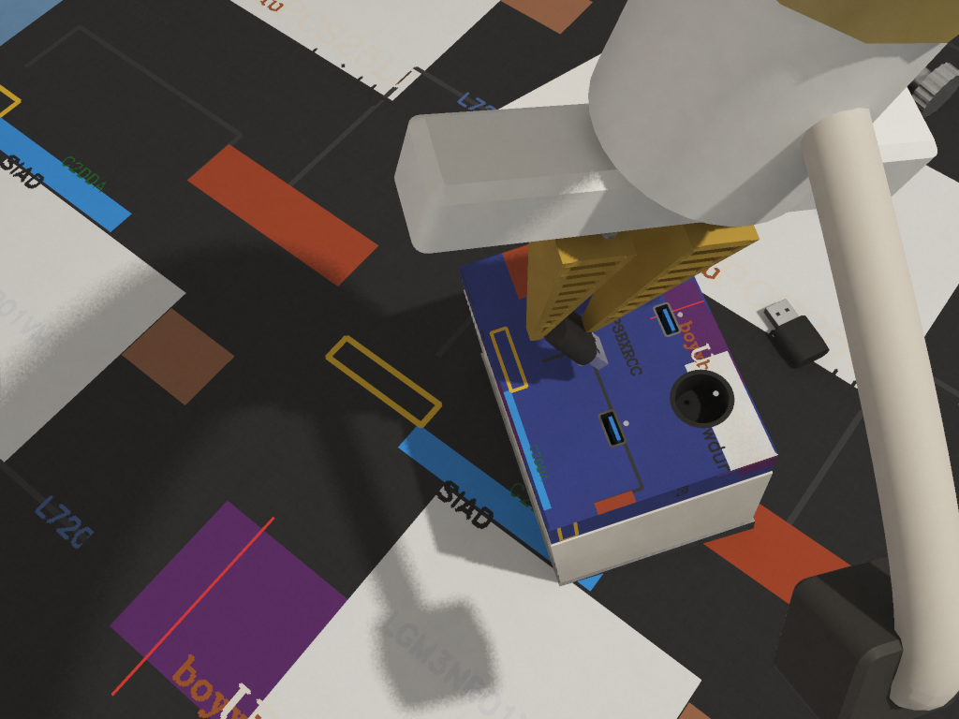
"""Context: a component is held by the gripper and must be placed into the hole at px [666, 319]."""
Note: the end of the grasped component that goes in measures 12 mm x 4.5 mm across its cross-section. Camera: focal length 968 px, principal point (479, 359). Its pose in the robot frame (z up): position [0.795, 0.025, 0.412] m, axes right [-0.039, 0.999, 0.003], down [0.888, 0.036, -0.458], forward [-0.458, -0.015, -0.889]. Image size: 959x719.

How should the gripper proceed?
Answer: Swing the component's tail end 27° right and 3° away from the camera, pivoting on its tip. Shift the component 24 mm right and 23 mm away from the camera. Then guide it straight in.

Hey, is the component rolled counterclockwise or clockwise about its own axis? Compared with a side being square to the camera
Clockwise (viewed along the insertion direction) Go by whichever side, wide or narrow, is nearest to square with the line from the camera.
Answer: clockwise

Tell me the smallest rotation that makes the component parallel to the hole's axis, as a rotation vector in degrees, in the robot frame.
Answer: [-27, -2, 1]

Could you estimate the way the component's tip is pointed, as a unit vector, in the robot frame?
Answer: [-0.07, 0.57, -0.82]

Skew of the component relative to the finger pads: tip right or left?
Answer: right

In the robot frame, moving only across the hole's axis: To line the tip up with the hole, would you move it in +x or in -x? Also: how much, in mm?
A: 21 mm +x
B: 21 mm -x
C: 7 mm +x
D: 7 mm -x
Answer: B

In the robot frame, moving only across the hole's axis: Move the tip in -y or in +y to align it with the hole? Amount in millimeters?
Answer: 25 mm +y

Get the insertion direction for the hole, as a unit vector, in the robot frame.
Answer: [-0.05, 0.13, -0.99]
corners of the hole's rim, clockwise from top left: (654, 307), (667, 303), (679, 331), (666, 335)
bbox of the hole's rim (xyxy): [654, 303, 679, 335]
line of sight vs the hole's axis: 27°
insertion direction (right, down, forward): [0.13, 0.42, 0.90]
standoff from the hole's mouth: 17 mm
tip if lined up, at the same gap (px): (668, 298)
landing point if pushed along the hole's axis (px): (599, 372)
